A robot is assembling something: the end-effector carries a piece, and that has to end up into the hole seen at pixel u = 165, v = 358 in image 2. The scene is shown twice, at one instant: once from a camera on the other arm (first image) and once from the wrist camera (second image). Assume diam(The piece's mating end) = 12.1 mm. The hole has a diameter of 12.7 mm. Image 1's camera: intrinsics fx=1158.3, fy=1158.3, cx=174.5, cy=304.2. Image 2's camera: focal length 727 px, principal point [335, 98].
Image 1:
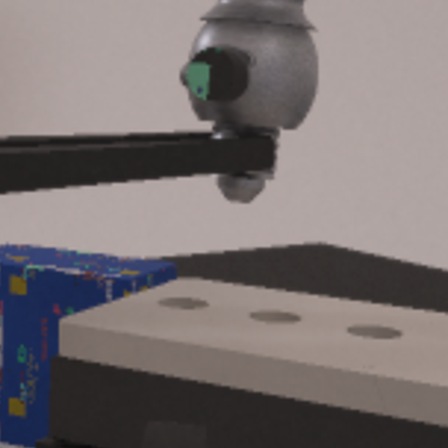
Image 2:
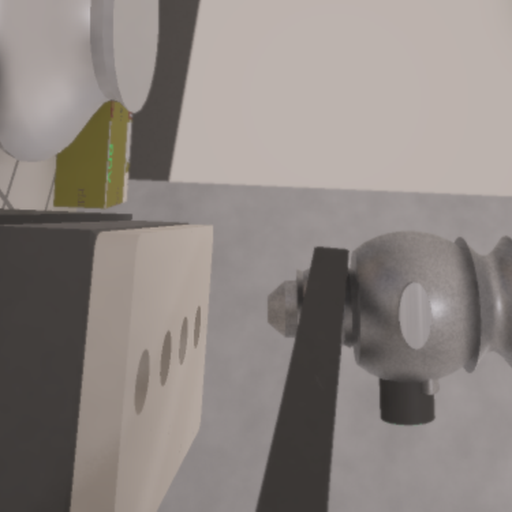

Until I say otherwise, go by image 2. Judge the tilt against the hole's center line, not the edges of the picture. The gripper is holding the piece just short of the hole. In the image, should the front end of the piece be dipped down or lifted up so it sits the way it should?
up
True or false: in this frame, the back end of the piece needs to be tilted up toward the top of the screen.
False
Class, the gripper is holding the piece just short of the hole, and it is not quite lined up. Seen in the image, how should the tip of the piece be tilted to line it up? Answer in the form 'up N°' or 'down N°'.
up 3.9°
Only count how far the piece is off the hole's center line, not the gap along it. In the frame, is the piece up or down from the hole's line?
It's up from the line in the frame.
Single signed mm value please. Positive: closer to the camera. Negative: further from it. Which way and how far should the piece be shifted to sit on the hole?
-19.5
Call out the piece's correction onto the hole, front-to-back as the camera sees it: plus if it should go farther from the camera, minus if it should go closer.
+19.5 mm
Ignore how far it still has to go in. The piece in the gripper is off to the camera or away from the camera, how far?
To the camera, 19.5 mm.
